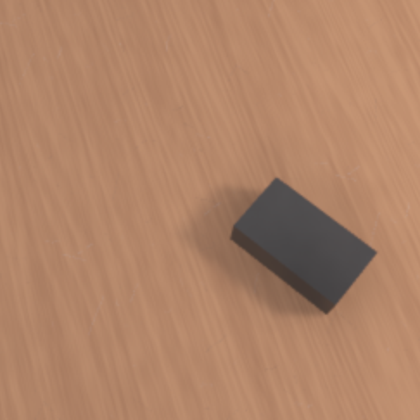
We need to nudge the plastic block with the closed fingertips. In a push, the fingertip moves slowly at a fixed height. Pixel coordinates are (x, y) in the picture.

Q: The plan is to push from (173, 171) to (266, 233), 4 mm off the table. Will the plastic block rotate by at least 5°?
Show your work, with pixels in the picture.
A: In the picture, it goes mostly right.
The center of mass is at (301, 245). Projected to the push's height, it's at (299, 249).
The push's line passes through the center of mass.
Pushing right, through the center of mass, slides it with almost no turn.
Answer: No.
